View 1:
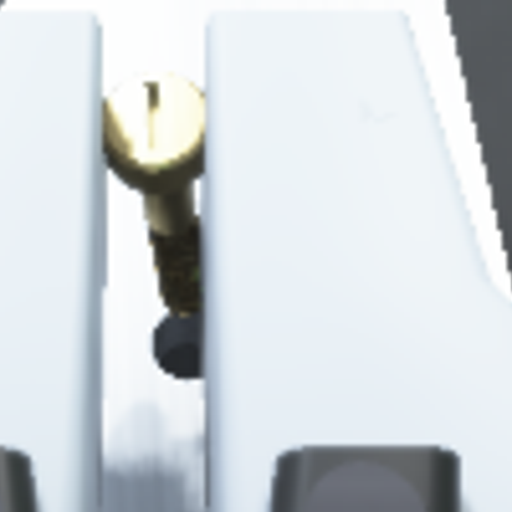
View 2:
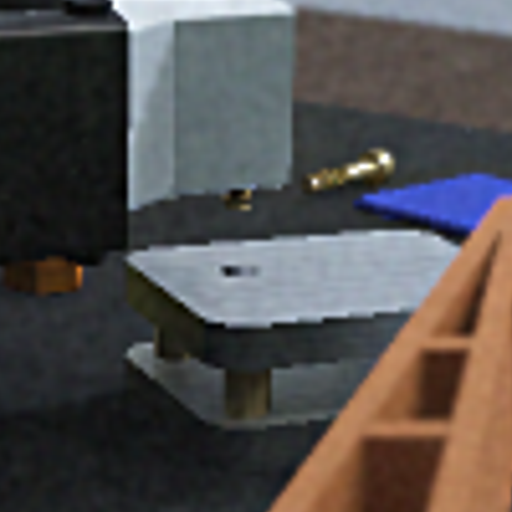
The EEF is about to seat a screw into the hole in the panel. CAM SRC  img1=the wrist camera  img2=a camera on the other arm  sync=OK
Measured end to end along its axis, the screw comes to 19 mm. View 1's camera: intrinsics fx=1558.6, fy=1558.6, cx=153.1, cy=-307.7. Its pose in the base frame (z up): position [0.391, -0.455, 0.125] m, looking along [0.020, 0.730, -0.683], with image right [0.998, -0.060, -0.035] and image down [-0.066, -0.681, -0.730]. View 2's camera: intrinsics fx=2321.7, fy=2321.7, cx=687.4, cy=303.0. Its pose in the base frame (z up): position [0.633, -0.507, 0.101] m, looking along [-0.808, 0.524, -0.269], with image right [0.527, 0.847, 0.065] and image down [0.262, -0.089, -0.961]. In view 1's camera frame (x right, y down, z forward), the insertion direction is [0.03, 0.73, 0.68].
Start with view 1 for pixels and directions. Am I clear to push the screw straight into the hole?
Not yet. Tilt the screw's upper end 3 degrees right, pivoting on its leading end. Then push it straight in.
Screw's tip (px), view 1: (184, 293)
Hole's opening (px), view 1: (187, 343)
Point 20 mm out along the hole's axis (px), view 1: (179, 175)
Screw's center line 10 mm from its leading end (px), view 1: (169, 205)
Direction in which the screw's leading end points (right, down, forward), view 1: [0.10, 0.73, 0.68]
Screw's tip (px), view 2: (236, 208)
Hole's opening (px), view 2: (238, 271)
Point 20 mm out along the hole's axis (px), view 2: (241, 97)
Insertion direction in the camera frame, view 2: [-0.07, 0.96, 0.27]
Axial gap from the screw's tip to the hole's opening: 7.4 mm
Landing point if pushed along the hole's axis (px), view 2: (235, 271)
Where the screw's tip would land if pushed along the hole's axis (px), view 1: (187, 349)
